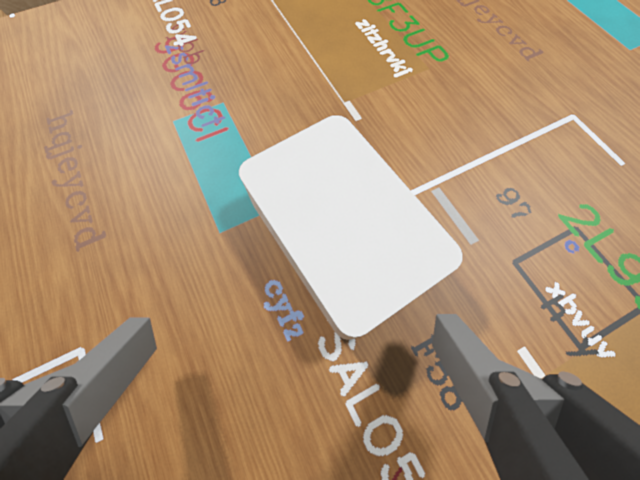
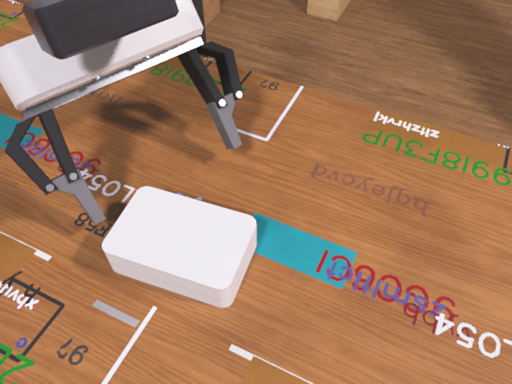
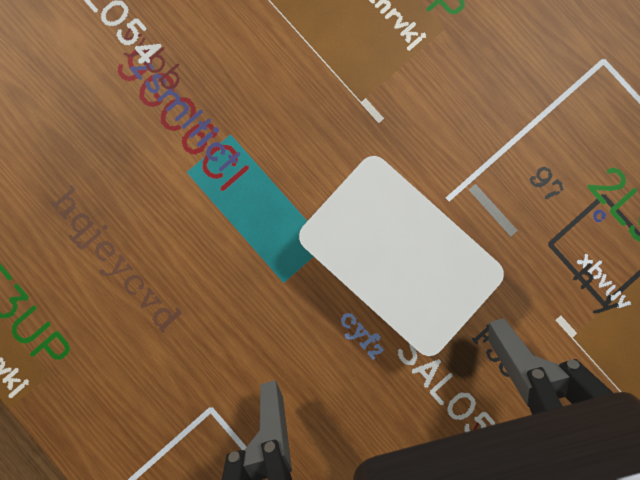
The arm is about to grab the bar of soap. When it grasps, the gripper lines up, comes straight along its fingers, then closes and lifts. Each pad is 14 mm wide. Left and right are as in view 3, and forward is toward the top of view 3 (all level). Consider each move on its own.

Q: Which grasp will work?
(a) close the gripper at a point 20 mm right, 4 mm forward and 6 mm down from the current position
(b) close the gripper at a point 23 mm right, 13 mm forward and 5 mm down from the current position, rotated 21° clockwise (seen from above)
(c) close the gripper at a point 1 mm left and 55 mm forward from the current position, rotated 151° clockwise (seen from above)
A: (c)

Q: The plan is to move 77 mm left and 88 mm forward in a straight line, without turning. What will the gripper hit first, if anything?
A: The bar of soap

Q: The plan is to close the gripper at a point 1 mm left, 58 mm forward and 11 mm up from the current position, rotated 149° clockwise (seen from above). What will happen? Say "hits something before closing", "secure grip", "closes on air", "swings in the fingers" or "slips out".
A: slips out

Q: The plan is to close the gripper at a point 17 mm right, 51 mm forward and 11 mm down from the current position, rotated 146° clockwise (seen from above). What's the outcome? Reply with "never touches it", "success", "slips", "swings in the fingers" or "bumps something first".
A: success

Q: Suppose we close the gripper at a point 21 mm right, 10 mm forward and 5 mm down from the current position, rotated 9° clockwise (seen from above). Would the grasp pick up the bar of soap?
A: No.

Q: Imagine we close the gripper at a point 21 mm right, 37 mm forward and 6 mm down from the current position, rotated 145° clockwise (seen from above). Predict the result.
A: It's held firmly, and lifts cleanly.

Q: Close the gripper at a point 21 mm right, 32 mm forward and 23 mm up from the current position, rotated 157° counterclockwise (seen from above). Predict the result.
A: The fingers miss it, and close on air.

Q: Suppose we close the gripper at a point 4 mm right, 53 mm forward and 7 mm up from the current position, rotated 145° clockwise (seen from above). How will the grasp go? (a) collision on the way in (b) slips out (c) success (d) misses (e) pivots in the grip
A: c

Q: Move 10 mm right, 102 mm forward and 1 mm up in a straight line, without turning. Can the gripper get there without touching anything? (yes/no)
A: no

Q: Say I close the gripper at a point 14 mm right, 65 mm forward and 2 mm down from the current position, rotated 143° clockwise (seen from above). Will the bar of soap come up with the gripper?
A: Yes

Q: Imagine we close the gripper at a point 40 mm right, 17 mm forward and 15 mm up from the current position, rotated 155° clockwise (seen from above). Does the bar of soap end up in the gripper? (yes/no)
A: no

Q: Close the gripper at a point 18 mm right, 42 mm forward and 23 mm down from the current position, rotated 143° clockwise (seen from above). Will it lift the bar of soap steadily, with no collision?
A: No.
